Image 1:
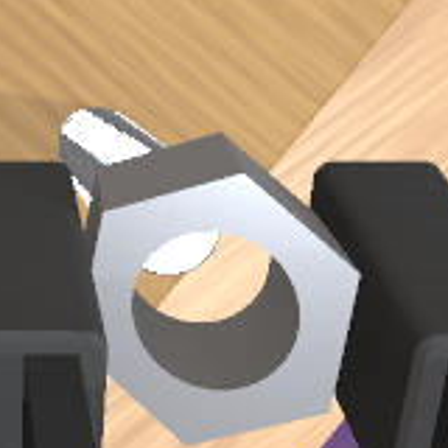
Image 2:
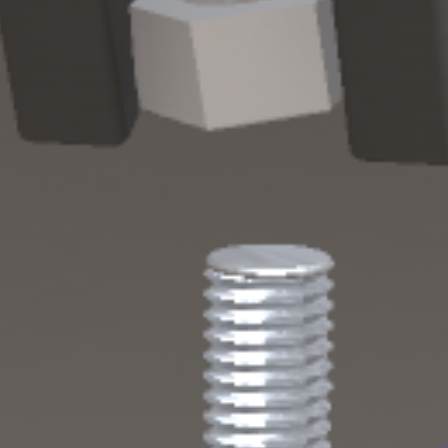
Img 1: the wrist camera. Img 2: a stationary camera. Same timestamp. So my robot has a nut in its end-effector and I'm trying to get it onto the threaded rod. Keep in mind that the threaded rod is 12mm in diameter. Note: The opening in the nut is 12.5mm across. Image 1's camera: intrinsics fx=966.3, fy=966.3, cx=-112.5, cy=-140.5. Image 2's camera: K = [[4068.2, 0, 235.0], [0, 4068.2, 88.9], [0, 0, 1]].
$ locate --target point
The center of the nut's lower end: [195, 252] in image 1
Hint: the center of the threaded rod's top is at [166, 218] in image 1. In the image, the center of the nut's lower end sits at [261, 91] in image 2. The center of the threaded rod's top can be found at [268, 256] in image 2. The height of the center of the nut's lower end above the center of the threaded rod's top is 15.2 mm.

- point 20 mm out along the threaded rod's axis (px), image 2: [270, 40]
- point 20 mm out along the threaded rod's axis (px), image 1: [223, 277]
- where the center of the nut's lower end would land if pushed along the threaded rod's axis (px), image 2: [260, 254]

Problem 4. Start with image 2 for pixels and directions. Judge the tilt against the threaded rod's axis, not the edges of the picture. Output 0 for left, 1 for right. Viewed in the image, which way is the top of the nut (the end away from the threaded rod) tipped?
0

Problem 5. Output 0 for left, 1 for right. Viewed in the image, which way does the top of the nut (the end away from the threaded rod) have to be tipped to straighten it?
1
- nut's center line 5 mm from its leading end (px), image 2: [253, 38]

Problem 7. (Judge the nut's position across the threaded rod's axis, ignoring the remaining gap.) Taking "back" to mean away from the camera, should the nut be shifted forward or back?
forward
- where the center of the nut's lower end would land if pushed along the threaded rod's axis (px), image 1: [156, 211]

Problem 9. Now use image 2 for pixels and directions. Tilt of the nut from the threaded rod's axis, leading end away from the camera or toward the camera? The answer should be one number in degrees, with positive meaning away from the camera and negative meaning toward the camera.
7

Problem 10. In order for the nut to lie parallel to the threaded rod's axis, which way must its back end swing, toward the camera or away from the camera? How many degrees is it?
7° away
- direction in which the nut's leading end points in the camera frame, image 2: [0.15, 0.94, 0.29]
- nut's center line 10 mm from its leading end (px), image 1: [214, 309]

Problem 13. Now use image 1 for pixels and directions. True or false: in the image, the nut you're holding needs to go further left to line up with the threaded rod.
False

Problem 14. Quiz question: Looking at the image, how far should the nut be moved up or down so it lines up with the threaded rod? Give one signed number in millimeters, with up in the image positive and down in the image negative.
-1 mm

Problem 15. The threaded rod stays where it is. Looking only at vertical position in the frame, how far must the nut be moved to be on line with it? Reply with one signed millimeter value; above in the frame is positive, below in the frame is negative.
-1 mm
